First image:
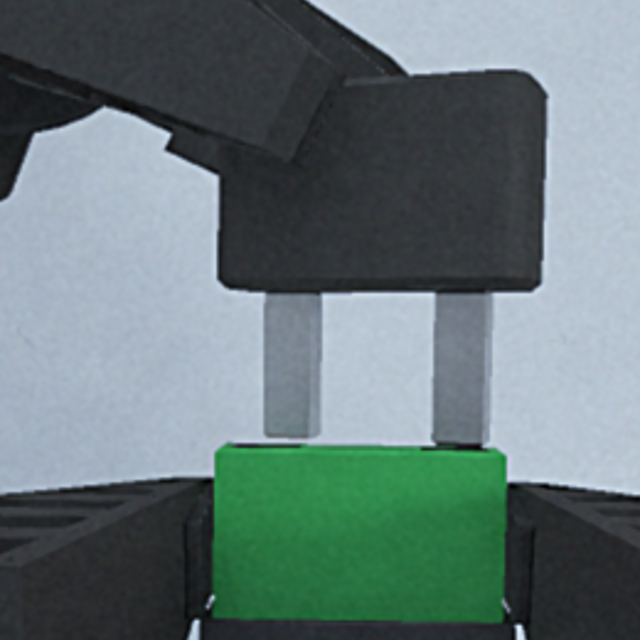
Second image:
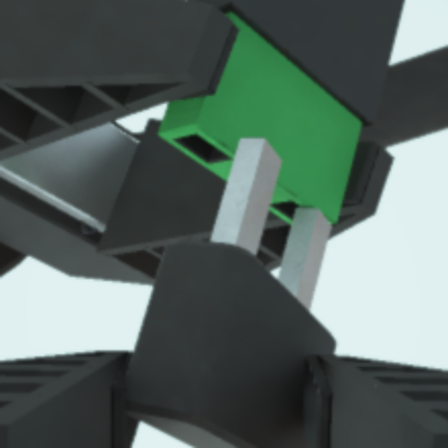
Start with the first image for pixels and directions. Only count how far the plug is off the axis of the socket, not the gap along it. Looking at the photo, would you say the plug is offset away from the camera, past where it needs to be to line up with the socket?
Yes
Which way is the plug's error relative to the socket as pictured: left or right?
Right
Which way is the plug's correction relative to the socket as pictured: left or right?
Left
